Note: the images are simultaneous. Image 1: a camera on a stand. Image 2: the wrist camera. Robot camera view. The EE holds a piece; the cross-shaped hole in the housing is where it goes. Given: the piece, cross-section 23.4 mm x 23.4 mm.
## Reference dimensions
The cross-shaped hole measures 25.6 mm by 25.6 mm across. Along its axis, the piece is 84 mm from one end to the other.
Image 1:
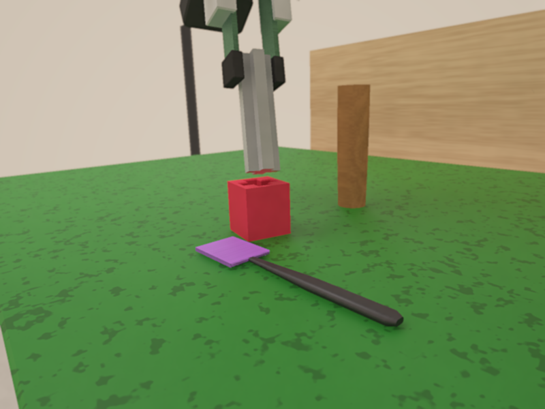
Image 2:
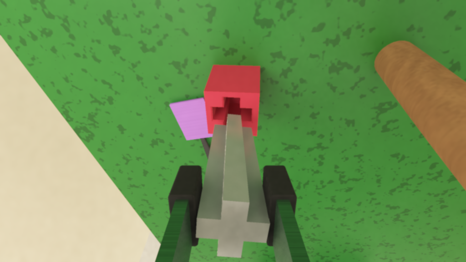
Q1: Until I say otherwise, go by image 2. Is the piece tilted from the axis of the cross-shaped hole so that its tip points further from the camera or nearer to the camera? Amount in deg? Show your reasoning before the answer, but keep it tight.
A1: If it were straight, the piece would be seen about 40° from end-on
It's seen about 22° from end-on
Its rear end leans 40 - 22 = 18° nearer to the camera, so its tip points further from the camera
=> Further, 18°
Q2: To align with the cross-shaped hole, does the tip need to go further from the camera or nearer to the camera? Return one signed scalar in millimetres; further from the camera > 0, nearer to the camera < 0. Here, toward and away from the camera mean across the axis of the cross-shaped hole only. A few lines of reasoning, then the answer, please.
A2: Image 2: tip at [232, 131], cross-shaped hole at [231, 115]
Image 1: tip at [262, 171], cross-shaped hole at [257, 182]
Let g be the gap along the axis, d the offset away from image 2's camera, and s the offset to the right in image 2
s ≈ 2.0 mm
In image 2 it looks 10.6 mm out along the axis: 0.59 g + 0.81 d - 0.01 s = 10.6
In image 1 it looks 7.2 mm out along the axis: 0.98 g - 0.18 d + 0.06 s = 7.2
Solving: g = 8.5 mm, d = 6.9 mm
=> -6.9
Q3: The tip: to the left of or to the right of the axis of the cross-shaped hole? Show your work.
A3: Tip at [232, 131], cross-shaped hole at [231, 115]
Gap along the axis ≈ 8.5 mm
Pushed straight in, it lands at [233, 123]
Its miss has a component of 3.0 px to the right
Scale that way ≈ 1.52 px/mm
Offset = 3.0 / 1.52 = 2.0 mm
=> Right
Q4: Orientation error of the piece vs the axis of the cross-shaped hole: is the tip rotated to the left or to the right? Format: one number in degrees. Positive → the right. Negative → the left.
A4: -3
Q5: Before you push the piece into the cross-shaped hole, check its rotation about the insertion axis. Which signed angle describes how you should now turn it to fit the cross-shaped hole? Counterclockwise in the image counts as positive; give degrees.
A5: +6°
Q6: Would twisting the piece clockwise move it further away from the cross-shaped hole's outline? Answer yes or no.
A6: Yes
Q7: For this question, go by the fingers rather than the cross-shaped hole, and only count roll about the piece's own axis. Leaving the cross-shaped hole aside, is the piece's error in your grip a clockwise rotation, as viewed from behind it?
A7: Yes
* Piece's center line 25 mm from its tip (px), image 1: [259, 136]
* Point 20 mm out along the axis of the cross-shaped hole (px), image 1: [256, 154]
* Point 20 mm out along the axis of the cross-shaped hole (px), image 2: [228, 134]
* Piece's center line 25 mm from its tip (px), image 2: [232, 149]
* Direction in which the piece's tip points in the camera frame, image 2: [0.00, -0.38, 0.93]
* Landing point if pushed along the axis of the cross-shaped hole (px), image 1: [263, 183]
